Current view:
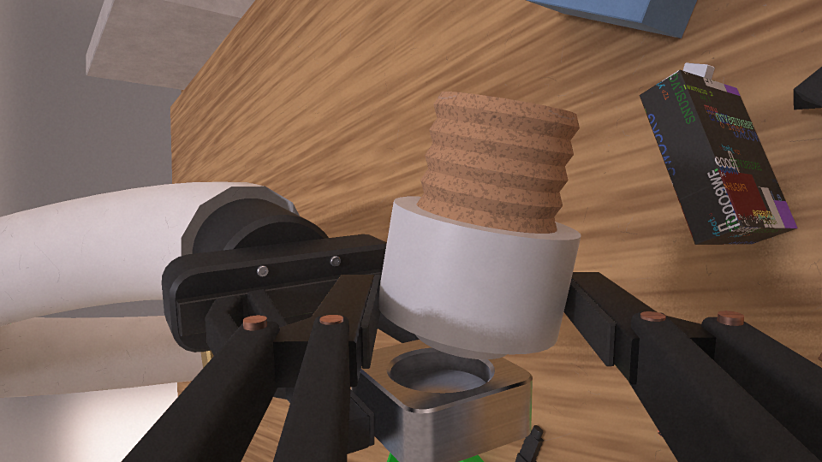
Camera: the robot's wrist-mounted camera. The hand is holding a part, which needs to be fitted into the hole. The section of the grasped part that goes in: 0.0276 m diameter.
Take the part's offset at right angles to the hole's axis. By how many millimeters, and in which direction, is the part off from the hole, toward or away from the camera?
1.9 mm toward the camera

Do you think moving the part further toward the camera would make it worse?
Yes

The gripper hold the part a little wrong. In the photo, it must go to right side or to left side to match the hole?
Left side

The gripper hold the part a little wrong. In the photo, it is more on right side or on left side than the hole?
Right side

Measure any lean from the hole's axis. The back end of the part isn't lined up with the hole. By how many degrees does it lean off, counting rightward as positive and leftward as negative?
+10°
